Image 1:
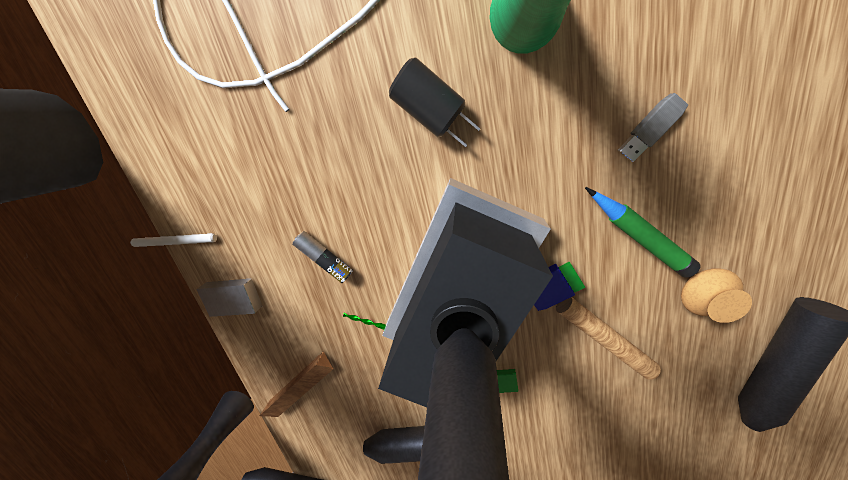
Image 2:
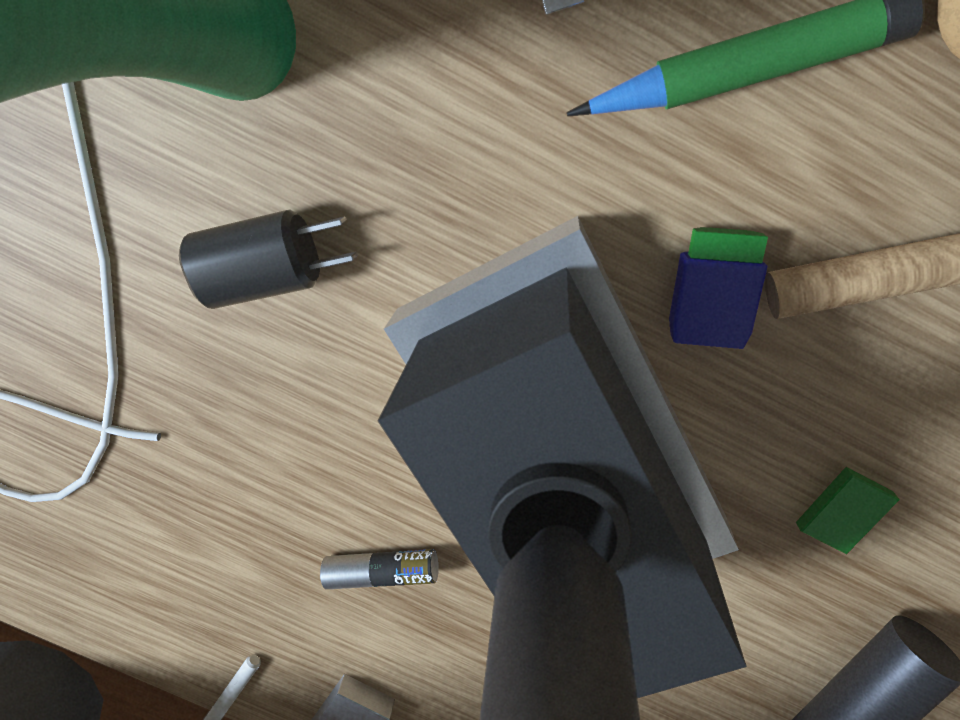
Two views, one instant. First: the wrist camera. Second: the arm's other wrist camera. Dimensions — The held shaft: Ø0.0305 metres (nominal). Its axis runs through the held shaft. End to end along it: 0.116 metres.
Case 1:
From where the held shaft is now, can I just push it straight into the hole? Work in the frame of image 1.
Yes. It's lined up and straight, so slide it straight in.
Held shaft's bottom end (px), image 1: [464, 339]
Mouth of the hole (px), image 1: [464, 334]
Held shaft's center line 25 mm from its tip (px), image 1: [464, 373]
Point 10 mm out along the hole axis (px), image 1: [464, 347]
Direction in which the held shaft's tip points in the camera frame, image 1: [0.10, -0.40, 0.91]
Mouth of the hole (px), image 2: [558, 538]
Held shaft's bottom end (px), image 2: [558, 547]
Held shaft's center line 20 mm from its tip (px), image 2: [558, 602]
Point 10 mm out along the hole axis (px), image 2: [559, 563]
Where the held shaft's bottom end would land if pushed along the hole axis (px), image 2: [558, 538]
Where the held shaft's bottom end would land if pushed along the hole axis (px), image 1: [464, 334]
